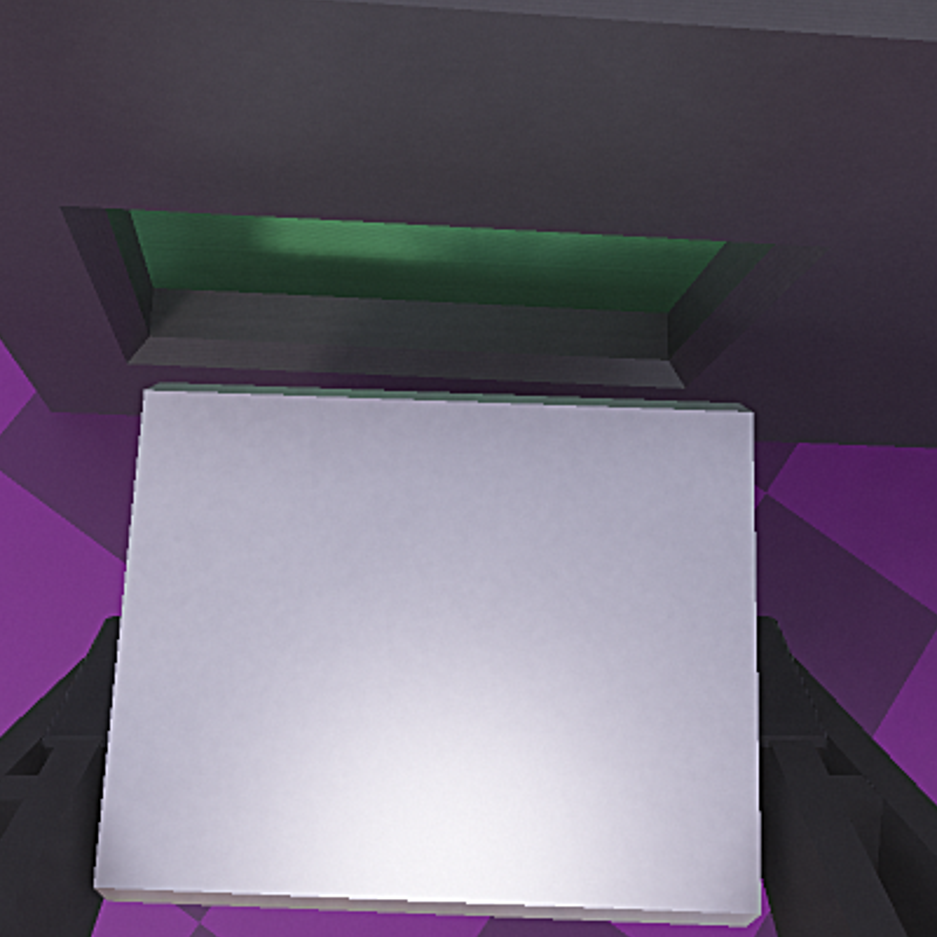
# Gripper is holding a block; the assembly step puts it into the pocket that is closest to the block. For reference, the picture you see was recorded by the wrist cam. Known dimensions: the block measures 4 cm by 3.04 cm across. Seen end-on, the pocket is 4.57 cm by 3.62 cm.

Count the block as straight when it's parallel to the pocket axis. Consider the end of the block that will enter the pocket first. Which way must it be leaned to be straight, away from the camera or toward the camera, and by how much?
Toward the camera, 2°
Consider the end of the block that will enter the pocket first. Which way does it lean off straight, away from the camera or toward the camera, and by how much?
Away from the camera, 2°
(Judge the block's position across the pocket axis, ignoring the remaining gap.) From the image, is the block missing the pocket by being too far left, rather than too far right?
No
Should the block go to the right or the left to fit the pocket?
It should go to the left.
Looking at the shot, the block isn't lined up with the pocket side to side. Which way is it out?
Right
